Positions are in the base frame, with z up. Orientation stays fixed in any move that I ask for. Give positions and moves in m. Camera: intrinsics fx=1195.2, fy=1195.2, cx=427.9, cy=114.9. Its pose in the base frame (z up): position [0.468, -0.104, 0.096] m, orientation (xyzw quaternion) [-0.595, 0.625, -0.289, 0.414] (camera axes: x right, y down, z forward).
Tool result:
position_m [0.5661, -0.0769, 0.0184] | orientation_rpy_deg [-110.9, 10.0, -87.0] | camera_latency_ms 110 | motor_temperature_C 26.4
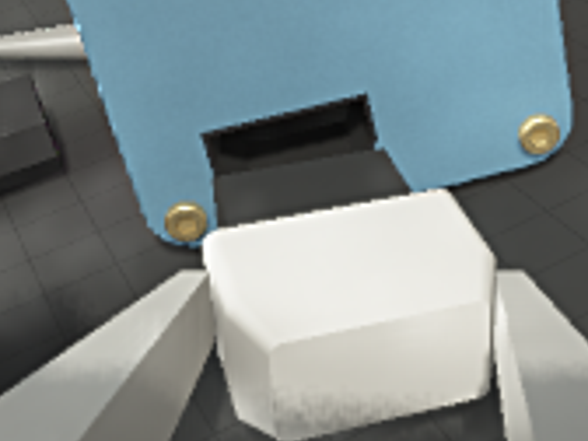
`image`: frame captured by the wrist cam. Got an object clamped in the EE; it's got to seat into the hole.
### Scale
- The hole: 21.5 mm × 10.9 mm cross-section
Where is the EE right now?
[0.5661, -0.0769, 0.0184]
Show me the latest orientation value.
[-110.9, 10.0, -87.0]
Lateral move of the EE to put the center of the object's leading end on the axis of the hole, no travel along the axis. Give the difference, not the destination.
[-0.0001, 0.0003, -0.0038]
